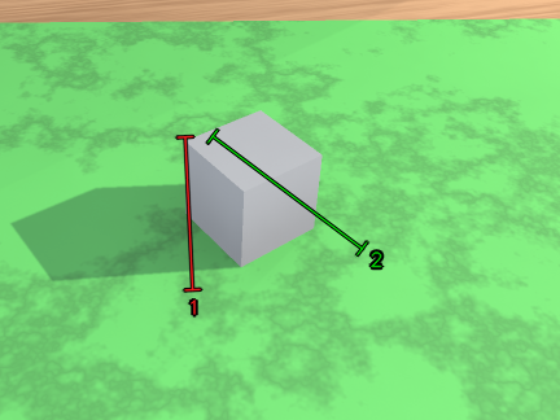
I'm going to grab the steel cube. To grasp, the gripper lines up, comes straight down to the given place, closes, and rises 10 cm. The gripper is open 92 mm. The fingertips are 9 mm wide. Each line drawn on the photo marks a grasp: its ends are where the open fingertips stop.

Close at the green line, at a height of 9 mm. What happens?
It's held firmly, and lifts cleanly.
